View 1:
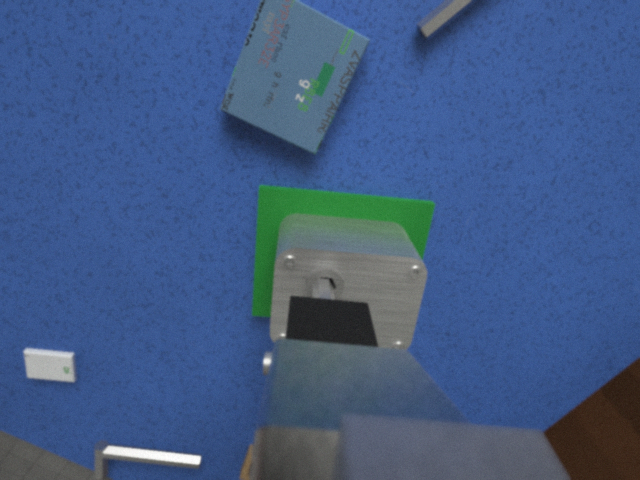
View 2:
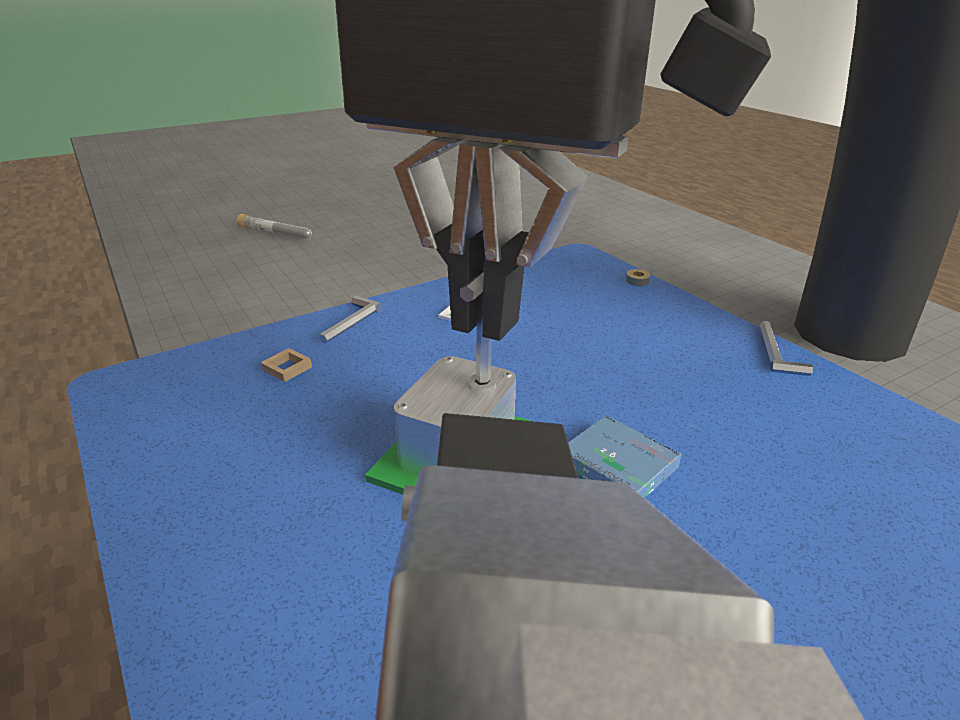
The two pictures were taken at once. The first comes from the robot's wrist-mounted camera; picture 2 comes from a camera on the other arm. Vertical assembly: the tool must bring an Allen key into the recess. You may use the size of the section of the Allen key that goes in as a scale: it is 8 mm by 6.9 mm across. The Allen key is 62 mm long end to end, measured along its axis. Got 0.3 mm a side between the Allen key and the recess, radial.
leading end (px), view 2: [483, 379]
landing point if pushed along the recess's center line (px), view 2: [483, 379]
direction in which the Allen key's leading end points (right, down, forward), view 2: [-0.02, 0.85, 0.53]
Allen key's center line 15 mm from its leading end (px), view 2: [483, 355]
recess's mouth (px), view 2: [482, 380]
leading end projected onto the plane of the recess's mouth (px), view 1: [322, 285]
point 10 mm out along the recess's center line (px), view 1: [326, 299]
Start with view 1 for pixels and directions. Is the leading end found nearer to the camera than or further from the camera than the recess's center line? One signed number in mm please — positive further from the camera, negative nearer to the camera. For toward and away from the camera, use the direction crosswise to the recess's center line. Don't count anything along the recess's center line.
-0.2
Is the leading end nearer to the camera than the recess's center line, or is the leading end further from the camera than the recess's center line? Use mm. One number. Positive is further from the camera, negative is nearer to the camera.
-0.2
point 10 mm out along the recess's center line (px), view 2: [482, 364]
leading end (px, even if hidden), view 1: [322, 286]
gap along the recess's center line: 0.2 mm
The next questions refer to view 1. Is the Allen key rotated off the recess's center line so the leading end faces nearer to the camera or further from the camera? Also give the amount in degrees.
1.0° further
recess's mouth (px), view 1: [325, 286]
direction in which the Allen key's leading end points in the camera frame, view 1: [-0.02, -0.39, 0.92]
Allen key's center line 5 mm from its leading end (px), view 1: [323, 292]
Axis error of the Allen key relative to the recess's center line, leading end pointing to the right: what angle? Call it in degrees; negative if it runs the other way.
0.6
